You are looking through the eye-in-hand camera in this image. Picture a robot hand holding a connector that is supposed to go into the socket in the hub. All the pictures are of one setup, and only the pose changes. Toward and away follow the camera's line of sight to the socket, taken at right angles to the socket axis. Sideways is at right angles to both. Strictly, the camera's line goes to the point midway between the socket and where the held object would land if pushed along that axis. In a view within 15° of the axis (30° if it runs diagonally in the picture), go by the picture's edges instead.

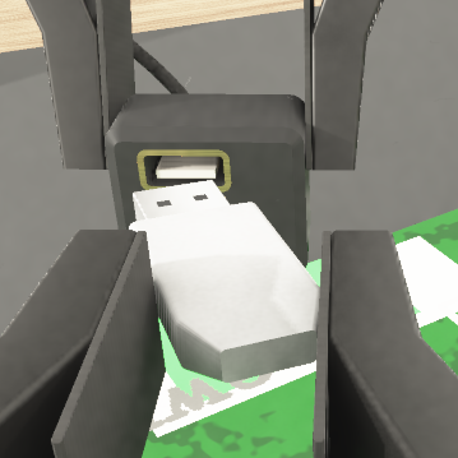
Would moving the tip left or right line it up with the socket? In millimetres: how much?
0 mm
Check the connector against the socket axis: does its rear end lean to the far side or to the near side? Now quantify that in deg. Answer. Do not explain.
10° to the near side
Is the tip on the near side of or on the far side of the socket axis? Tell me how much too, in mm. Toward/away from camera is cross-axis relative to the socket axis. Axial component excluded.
2 mm to the near side
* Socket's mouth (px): (184, 171)

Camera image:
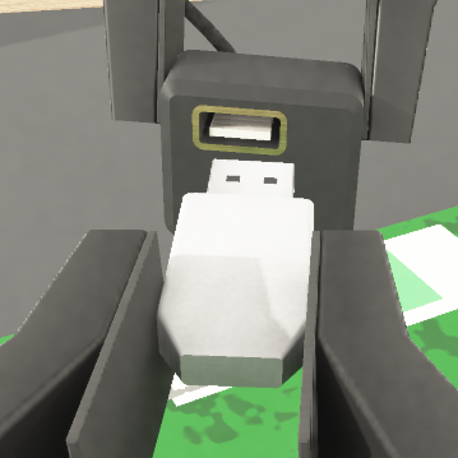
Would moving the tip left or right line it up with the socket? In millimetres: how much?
4 mm left
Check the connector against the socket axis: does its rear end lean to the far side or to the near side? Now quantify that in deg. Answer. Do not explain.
5° to the far side
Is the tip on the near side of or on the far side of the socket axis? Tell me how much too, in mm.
1 mm to the far side
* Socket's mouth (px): (239, 130)

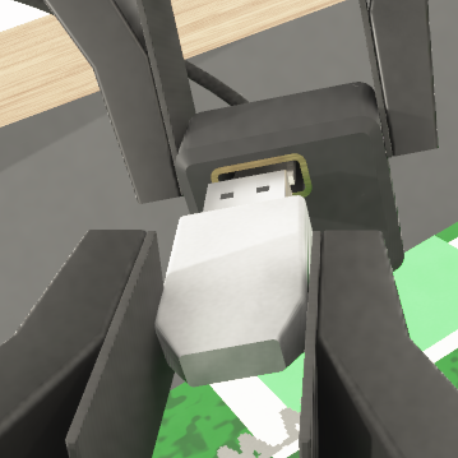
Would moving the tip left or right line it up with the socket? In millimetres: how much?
2 mm right
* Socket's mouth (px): (261, 182)

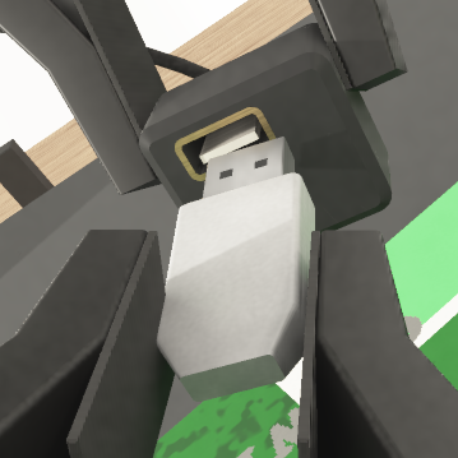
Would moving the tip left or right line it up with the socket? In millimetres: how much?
4 mm left
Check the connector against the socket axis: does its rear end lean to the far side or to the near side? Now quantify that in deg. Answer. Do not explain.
9° to the far side
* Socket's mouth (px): (225, 144)

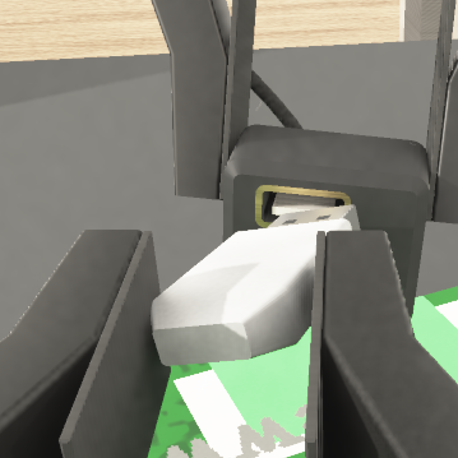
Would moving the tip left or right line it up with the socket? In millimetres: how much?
3 mm left
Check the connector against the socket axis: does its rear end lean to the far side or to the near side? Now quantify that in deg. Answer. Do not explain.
4° to the near side
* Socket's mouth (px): (302, 210)
